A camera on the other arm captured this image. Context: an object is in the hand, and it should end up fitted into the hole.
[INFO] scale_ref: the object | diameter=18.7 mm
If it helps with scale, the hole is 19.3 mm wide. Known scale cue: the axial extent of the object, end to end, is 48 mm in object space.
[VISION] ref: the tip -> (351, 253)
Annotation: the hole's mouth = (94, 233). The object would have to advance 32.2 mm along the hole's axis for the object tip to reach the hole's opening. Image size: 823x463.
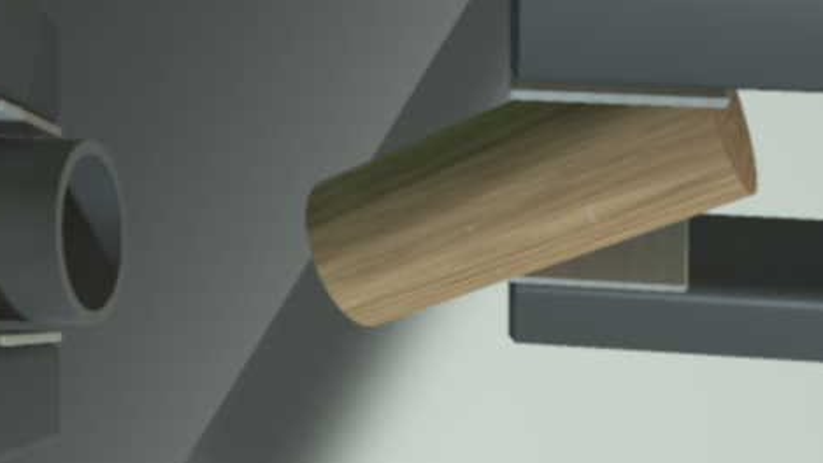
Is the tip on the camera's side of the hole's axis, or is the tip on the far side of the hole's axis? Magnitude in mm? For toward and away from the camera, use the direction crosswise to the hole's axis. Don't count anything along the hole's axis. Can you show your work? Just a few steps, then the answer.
Tip at (351, 253), hole at (94, 233)
Gap along the axis ≈ 32.2 mm
Pushed straight in, it lands at (99, 244)
Its miss has a component of 5.1 px away from the camera
Scale that way ≈ 3.09 px/mm
Offset = 5.1 / 3.09 = 1.7 mm
Answer: 1.7 mm to the far side
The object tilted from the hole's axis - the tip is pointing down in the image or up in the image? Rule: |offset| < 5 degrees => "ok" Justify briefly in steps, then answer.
Tip at (351, 253)
30 mm back along its center line: (572, 168)
If it were straight, that would be at (595, 262)
The difference has a component of 90.8 px up in the image
At about 8.8 px/mm, that's 90.8 / 8.8 = 10.3 mm
Its rear end leans asin(10.3 / 30) = 20° that way, so its tip points down in the image
Answer: Down
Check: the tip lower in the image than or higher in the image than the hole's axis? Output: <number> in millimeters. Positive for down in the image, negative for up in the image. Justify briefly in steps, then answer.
Tip at (351, 253), hole at (94, 233)
Gap along the axis ≈ 32.2 mm
Pushed straight in, it lands at (99, 244)
Its miss has a component of 10.2 px down in the image
Scale that way ≈ 8.12 px/mm
Offset = 10.2 / 8.12 = 1.3 mm
Answer: +1.3
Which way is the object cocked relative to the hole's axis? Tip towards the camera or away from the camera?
Away
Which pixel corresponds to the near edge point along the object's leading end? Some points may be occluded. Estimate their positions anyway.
(313, 262)
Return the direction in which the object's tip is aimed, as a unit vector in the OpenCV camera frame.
[-0.85, 0.23, 0.47]
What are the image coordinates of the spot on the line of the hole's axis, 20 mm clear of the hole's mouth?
(251, 239)
